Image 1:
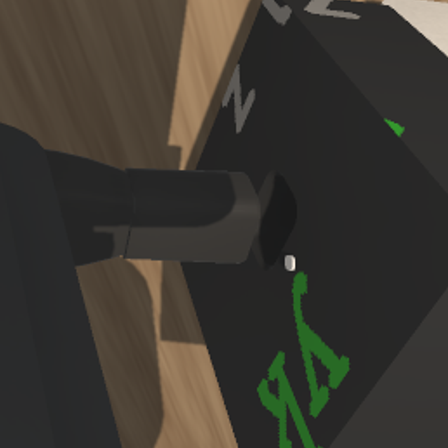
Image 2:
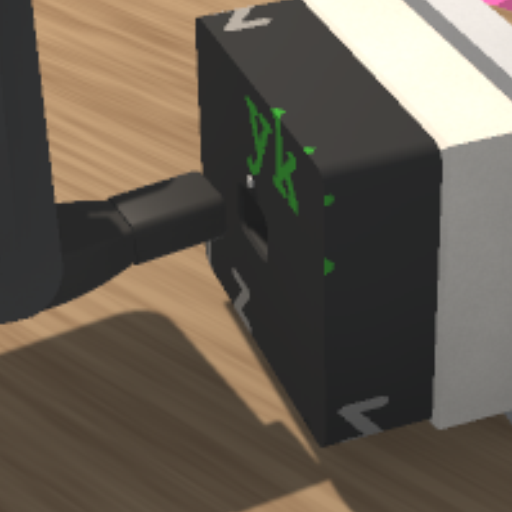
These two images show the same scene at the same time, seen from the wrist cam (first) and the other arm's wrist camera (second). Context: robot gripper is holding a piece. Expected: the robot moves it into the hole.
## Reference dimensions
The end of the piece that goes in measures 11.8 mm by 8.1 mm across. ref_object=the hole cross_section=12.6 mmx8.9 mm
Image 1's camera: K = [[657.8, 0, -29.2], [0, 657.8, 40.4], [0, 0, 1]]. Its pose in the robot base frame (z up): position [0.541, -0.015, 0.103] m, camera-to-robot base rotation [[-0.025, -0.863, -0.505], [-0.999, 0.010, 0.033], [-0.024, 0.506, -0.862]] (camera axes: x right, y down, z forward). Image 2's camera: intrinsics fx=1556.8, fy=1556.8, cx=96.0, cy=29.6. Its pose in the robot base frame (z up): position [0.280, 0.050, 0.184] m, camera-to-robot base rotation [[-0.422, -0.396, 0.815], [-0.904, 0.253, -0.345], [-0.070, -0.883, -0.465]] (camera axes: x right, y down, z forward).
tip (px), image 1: (244, 217)
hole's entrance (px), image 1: (270, 219)
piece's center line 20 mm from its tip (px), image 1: (99, 212)
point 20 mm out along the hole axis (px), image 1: (135, 204)
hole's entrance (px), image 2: (252, 221)
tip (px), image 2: (211, 202)
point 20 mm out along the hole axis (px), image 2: (139, 247)
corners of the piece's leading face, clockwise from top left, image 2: (195, 166), (225, 200), (227, 238), (197, 204)
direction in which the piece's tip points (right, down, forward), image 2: [0.92, -0.25, 0.31]
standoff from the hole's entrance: 6.1 mm
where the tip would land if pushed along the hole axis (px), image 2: (245, 194)
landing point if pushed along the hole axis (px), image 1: (286, 222)
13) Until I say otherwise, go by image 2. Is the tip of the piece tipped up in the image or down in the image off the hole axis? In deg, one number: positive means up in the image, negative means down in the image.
4.7
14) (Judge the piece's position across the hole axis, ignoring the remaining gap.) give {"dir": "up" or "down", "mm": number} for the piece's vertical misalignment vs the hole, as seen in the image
{"dir": "up", "mm": 4.5}
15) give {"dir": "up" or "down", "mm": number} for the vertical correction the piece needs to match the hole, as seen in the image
{"dir": "down", "mm": 4.5}
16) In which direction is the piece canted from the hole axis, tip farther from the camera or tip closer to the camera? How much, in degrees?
farther, 4.8°
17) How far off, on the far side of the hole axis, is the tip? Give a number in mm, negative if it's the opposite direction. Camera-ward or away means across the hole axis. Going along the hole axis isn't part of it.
0.4
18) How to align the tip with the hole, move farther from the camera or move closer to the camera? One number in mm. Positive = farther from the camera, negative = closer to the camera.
-0.4
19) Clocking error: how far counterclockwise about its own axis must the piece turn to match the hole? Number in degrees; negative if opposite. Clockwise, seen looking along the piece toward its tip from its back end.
1.0
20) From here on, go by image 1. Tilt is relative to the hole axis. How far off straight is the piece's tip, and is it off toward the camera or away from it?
5.2°, toward the camera
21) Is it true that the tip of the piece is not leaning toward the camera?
No
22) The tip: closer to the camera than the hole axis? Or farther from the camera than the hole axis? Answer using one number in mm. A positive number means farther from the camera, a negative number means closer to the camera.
-4.5
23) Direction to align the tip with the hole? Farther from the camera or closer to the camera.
farther
